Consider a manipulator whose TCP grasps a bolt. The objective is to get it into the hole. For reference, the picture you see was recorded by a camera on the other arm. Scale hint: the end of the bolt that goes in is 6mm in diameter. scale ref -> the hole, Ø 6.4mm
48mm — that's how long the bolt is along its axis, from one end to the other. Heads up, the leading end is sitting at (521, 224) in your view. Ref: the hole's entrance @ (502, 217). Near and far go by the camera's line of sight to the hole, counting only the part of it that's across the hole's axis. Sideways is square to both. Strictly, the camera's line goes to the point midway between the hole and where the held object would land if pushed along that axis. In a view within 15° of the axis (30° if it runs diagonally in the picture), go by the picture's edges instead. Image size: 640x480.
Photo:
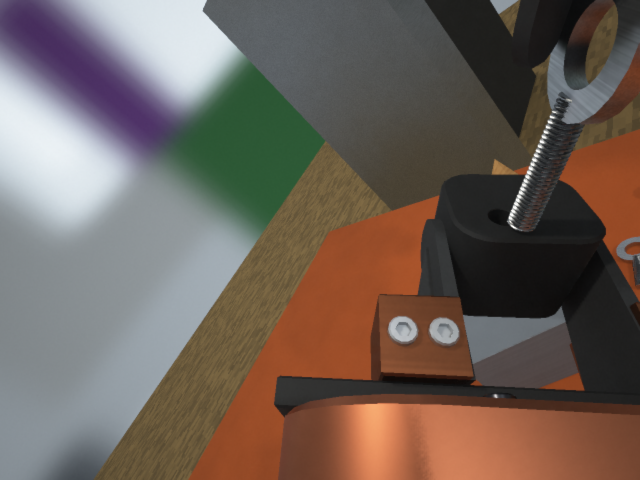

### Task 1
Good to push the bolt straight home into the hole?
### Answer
Not yet. Move the bolt 4.1 mm left and 2.2 mm to the far side. Then slide it straight in.

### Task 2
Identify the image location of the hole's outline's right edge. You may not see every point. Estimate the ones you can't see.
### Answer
(517, 221)

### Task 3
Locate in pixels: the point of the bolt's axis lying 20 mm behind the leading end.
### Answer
(558, 140)

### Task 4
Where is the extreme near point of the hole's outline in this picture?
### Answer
(499, 224)

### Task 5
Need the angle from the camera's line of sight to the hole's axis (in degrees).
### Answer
57

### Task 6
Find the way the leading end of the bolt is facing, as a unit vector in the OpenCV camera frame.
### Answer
[0.02, 0.75, 0.66]

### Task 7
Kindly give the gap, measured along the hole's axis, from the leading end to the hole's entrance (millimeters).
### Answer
1.0

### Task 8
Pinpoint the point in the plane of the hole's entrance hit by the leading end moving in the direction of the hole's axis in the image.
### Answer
(519, 227)
